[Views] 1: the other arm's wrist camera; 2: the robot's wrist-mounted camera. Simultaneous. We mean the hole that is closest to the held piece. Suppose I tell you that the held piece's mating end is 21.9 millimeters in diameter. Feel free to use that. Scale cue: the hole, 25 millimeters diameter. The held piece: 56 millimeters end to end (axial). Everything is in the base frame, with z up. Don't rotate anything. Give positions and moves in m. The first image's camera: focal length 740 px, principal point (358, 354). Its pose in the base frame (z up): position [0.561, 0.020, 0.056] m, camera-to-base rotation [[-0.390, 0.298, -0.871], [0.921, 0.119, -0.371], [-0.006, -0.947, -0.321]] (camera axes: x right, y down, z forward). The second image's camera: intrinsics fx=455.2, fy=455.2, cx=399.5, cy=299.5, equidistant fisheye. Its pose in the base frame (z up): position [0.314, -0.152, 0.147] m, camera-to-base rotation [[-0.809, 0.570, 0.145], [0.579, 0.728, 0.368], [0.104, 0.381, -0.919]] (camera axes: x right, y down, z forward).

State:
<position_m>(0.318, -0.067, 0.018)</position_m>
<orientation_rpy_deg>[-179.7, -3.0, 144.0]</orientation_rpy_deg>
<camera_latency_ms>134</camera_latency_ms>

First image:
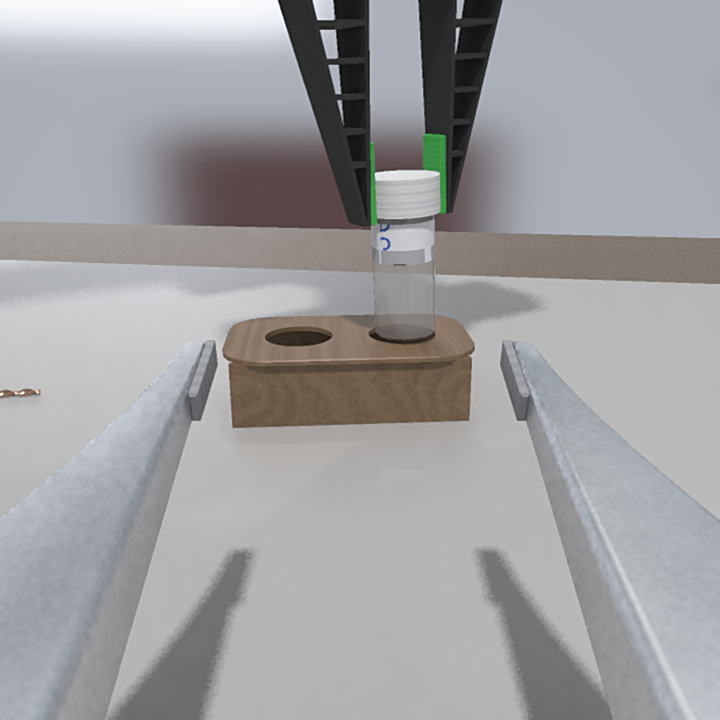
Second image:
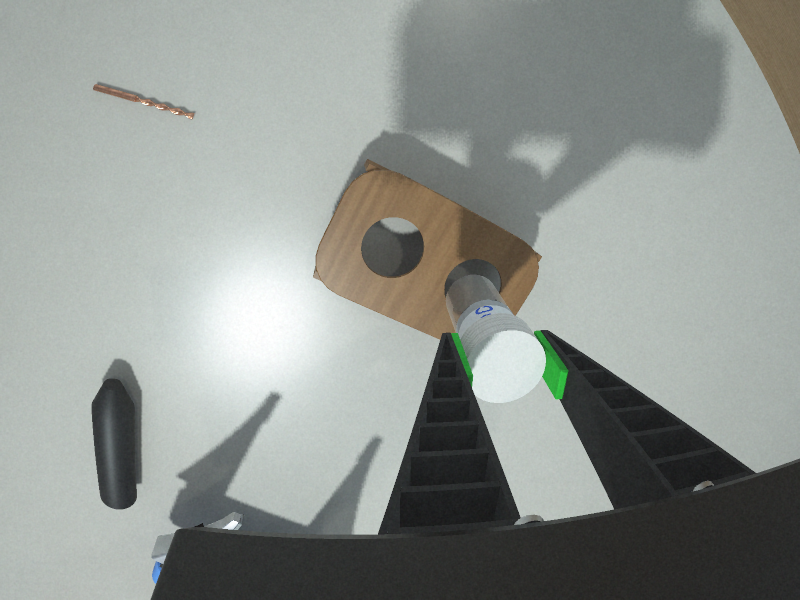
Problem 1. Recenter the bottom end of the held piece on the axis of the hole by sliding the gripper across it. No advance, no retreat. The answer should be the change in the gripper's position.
(-0.003, -0.003, 0.000)

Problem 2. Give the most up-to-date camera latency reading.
134 ms
